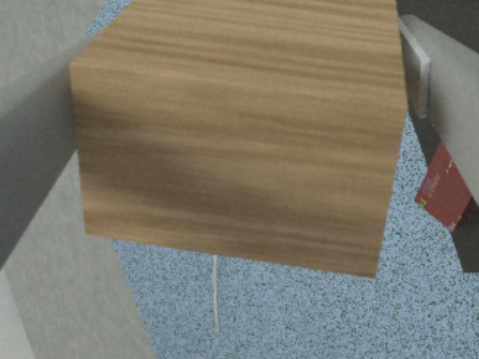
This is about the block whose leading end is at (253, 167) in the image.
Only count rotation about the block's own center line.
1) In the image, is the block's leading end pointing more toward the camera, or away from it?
Away
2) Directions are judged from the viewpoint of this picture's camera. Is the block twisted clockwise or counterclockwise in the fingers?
Clockwise
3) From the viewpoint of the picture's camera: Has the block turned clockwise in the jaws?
Yes
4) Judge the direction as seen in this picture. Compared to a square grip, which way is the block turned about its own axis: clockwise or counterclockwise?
Clockwise
